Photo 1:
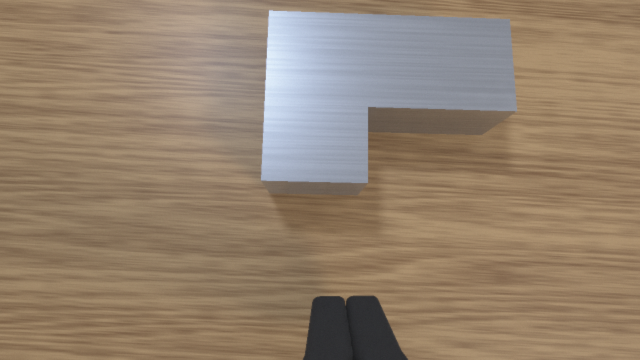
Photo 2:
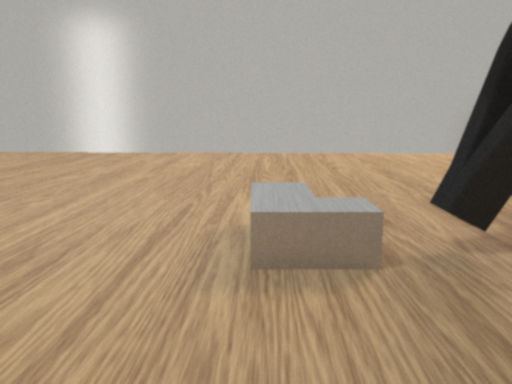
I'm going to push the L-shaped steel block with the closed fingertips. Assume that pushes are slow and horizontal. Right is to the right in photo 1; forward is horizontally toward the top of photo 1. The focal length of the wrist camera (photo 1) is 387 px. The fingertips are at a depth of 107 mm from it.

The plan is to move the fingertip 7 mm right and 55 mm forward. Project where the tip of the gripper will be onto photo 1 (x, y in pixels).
(365, 138)

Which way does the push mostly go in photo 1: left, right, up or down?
up

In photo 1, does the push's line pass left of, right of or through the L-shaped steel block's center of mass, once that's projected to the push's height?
Through it

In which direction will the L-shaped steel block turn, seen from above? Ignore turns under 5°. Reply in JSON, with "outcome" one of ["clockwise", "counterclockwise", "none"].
{"outcome": "none"}
